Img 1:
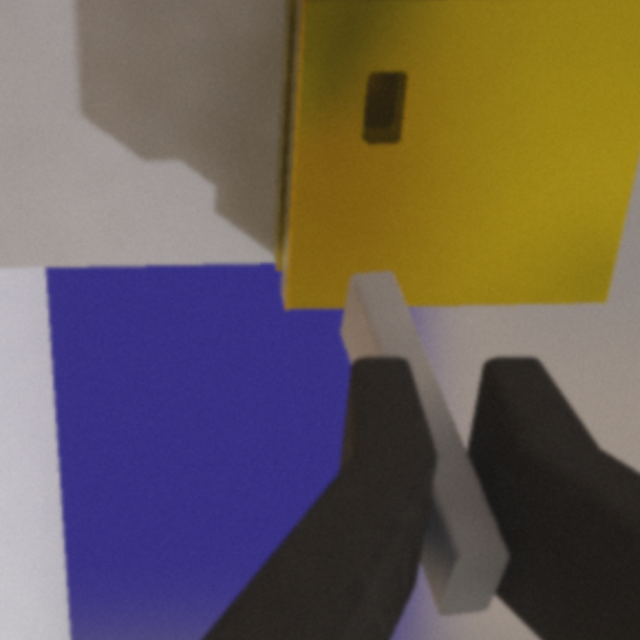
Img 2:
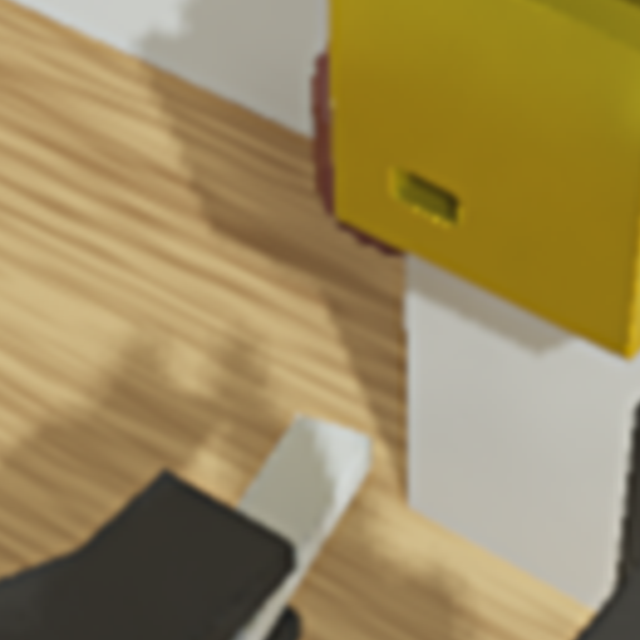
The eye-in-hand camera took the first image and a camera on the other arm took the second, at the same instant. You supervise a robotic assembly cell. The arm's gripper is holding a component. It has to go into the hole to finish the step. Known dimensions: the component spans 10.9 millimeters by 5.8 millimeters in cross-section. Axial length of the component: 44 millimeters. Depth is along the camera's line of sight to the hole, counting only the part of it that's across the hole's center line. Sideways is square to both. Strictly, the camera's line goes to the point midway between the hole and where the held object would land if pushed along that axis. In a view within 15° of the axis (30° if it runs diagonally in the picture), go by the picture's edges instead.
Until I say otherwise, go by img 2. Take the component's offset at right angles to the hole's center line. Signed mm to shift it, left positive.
14.5 mm

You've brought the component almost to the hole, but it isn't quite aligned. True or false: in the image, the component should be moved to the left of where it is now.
True

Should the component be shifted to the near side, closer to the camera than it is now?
Yes

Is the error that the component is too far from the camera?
Yes

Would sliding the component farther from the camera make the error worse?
Yes

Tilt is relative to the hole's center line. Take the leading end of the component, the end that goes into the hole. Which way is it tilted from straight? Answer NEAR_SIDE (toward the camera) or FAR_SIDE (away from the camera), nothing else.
FAR_SIDE

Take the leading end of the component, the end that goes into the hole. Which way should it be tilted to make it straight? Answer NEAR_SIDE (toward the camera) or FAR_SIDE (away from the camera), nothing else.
NEAR_SIDE

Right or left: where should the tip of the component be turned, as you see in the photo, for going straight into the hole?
right

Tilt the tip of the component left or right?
Right
